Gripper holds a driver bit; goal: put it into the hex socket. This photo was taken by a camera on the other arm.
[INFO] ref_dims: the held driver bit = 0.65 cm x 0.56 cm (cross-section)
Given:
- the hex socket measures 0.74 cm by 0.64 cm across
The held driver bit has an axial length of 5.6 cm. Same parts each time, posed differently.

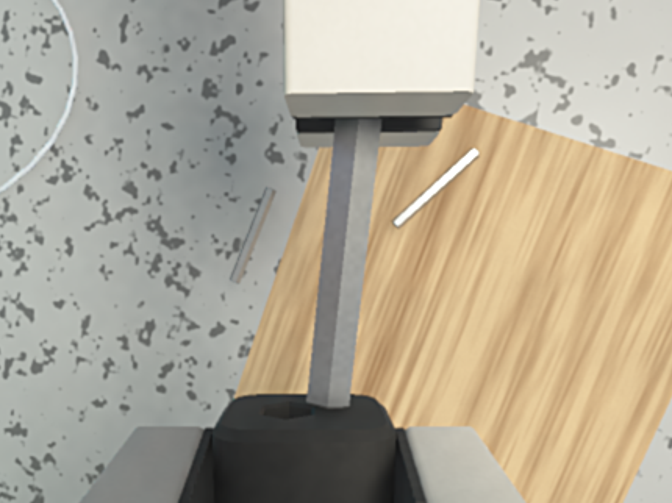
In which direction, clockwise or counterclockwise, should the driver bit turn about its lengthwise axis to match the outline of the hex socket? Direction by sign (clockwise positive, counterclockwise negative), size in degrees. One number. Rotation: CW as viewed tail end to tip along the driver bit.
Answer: -3
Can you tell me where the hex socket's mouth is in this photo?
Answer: (287,409)
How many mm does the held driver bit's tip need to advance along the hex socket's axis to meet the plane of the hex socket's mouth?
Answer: 0.8 mm

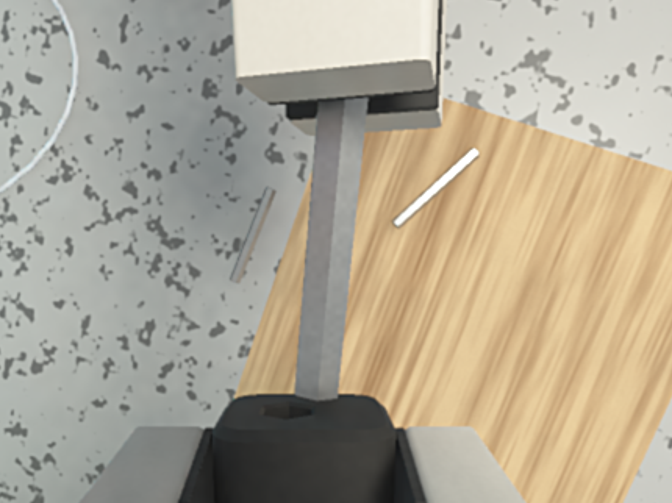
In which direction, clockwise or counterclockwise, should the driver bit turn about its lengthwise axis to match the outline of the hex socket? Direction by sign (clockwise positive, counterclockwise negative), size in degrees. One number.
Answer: 3
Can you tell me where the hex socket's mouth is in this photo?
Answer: (287,409)
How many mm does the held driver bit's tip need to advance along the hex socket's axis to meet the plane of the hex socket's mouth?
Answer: 1.9 mm

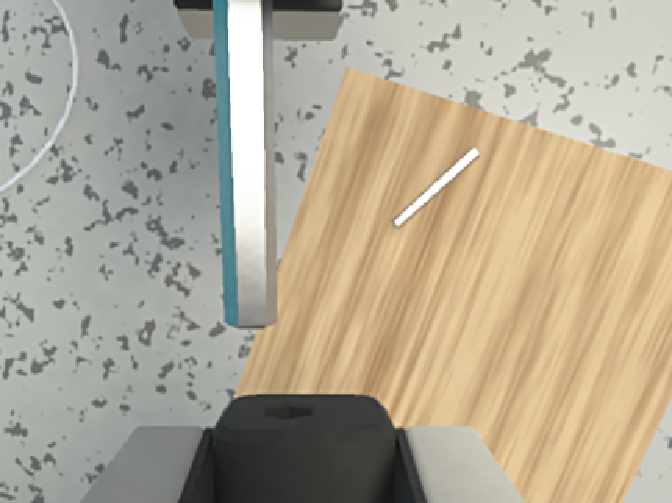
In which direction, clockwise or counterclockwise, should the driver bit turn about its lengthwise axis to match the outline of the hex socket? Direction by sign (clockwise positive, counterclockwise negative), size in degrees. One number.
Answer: -20
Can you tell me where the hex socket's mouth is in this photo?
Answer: (287,409)
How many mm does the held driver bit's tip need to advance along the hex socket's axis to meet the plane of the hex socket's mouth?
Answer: 12.0 mm

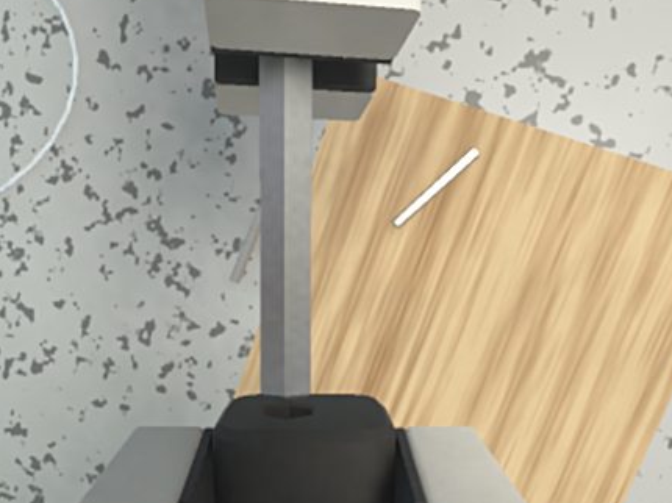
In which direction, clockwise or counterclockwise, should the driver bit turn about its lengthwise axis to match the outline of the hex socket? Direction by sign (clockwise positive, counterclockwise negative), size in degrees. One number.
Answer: 0
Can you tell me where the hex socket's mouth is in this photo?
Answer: (287,409)
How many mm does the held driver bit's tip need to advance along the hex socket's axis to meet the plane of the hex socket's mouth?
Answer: 4.6 mm

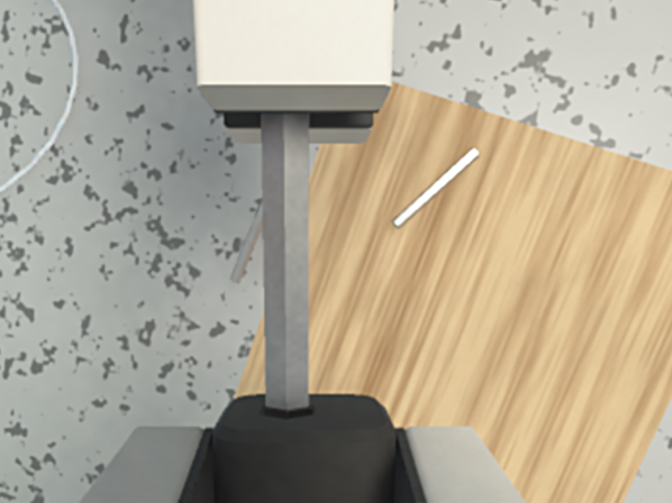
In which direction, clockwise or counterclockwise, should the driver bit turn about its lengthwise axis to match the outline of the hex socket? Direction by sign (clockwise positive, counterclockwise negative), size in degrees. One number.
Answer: 0
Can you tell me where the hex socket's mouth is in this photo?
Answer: (287,409)
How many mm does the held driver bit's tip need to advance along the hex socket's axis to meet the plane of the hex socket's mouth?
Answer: 0.6 mm

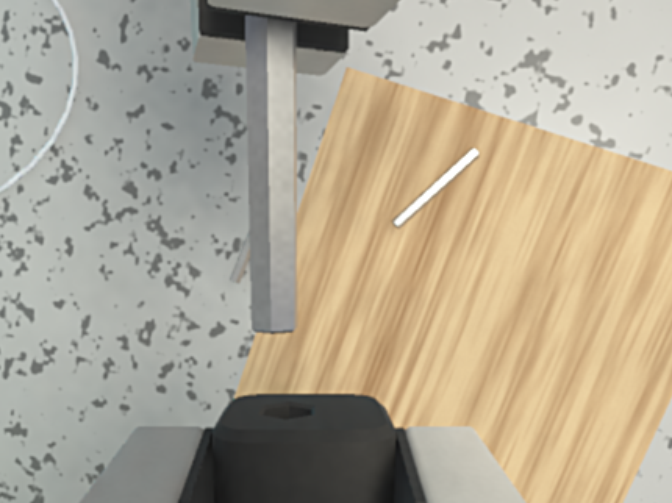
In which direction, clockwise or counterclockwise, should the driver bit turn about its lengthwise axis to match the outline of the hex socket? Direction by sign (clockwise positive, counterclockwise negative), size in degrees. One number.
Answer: -4
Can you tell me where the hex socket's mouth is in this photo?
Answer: (287,409)
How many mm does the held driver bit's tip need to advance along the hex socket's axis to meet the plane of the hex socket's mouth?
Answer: 10.7 mm

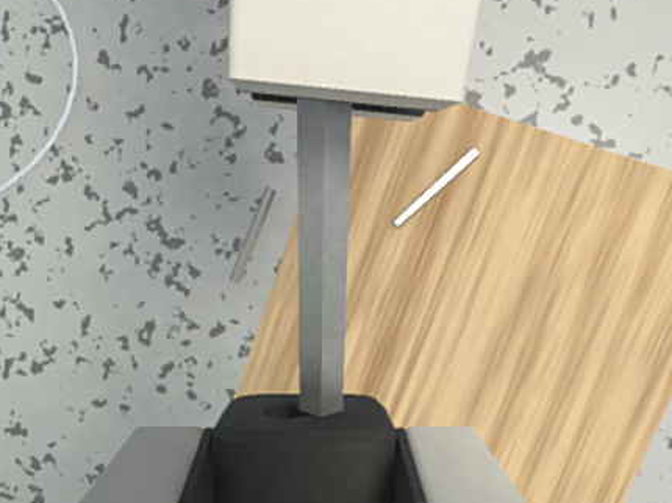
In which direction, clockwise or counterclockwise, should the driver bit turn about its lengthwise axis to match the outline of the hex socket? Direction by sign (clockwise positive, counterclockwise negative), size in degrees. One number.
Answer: -1
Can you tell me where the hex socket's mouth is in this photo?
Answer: (287,409)
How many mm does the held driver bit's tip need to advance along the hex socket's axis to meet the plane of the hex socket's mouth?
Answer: 0.8 mm

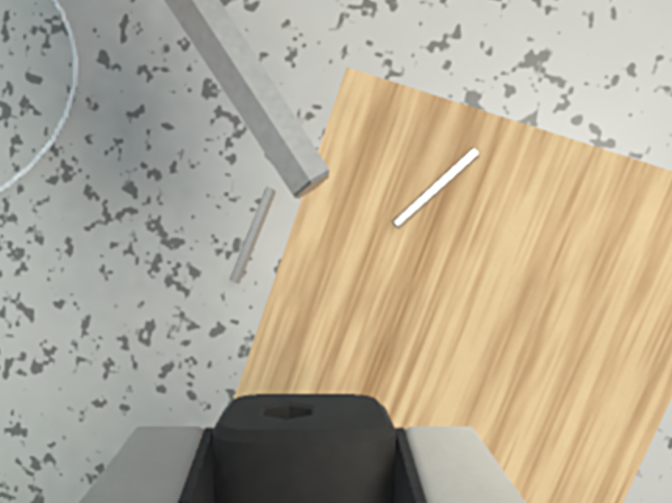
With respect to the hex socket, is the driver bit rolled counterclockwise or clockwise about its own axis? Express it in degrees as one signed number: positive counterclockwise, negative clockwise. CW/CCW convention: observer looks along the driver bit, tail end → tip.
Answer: -3
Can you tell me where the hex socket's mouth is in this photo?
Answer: (287,409)
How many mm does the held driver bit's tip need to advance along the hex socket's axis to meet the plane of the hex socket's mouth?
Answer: 29.2 mm
